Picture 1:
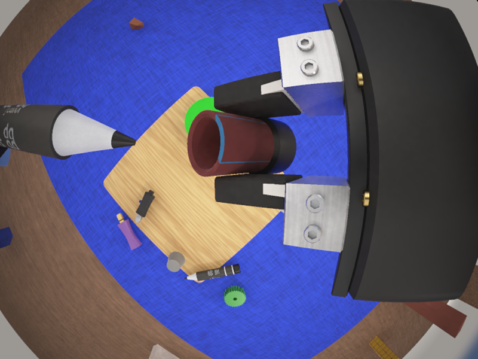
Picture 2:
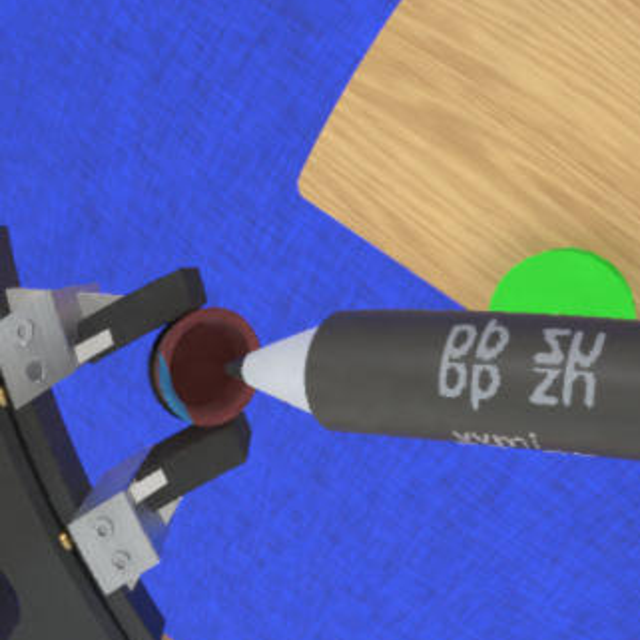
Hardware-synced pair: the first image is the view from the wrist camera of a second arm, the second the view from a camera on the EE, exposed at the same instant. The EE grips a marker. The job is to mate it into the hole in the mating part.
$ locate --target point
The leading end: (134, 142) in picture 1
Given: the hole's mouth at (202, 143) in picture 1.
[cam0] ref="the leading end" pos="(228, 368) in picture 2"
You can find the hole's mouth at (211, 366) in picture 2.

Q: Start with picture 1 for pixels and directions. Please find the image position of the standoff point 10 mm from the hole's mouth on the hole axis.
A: (175, 142)
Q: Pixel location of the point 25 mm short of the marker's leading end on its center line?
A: (69, 132)
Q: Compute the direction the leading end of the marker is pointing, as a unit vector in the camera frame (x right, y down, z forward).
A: [0.96, 0.17, 0.20]
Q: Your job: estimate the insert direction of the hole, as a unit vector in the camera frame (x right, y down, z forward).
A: [0.75, -0.09, 0.66]
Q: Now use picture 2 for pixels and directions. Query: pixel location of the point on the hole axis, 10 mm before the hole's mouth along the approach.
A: (217, 367)
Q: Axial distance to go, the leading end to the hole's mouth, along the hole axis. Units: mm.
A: 22.8 mm
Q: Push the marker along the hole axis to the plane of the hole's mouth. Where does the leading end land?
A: (212, 366)
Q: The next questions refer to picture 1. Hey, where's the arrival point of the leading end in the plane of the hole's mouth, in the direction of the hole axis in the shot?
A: (201, 142)
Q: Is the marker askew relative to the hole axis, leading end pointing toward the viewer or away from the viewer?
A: toward
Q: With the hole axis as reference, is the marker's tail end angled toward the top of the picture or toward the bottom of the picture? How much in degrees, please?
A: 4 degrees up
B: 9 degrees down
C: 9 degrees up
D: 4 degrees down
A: C
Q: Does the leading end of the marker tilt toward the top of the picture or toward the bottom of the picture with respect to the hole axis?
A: down
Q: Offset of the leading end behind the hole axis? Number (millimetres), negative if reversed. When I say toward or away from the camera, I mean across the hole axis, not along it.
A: 0.2
